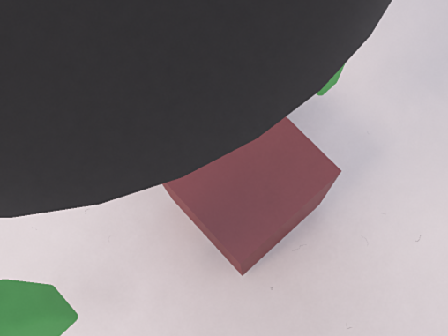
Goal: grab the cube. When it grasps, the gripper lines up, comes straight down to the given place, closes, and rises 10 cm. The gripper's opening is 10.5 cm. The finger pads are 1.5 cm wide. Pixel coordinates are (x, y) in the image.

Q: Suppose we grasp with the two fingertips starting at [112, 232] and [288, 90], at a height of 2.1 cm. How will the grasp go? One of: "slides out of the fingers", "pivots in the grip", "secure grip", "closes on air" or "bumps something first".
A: secure grip
